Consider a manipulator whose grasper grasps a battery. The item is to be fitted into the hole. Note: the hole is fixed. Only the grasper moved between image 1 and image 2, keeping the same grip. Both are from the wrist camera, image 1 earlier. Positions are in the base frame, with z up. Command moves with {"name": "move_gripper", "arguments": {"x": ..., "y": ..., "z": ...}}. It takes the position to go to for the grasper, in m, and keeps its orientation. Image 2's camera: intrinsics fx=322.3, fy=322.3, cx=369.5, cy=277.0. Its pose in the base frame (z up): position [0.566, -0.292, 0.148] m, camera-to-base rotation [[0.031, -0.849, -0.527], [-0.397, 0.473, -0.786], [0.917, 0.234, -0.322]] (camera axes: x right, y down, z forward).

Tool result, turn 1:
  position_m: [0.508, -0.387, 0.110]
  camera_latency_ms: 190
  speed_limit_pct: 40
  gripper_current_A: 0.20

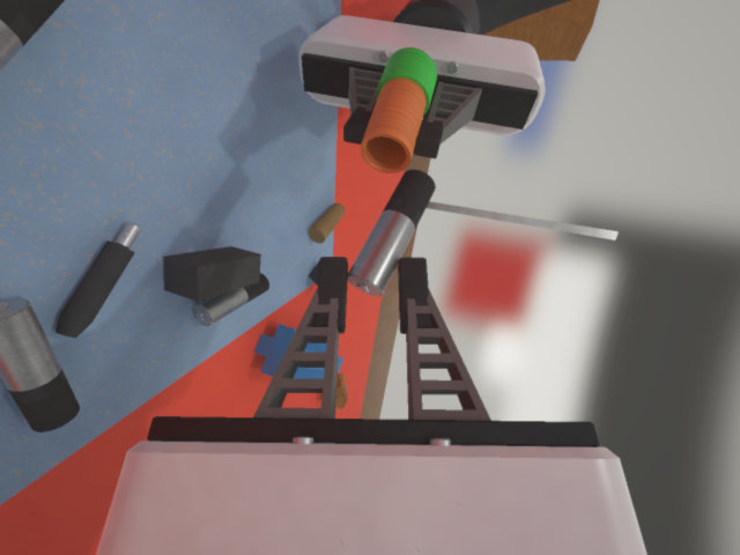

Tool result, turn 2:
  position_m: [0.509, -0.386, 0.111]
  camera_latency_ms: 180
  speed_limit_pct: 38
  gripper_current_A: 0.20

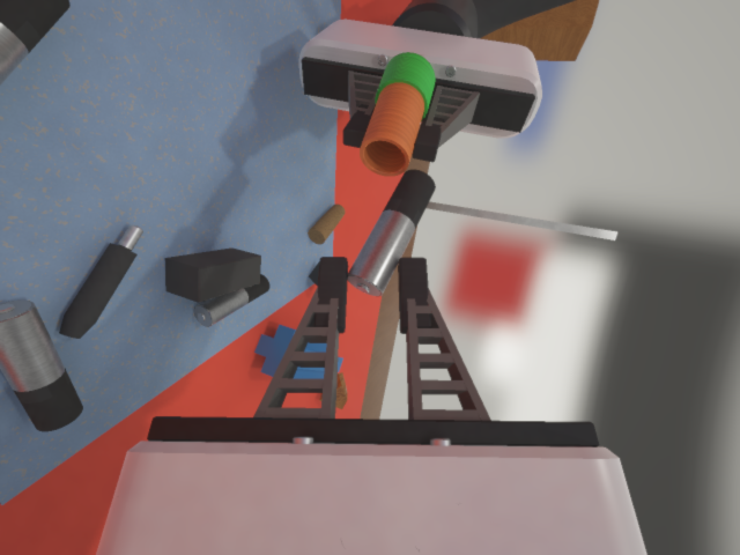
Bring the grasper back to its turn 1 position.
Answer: {"name": "move_gripper", "arguments": {"x": 0.508, "y": -0.387, "z": 0.110}}
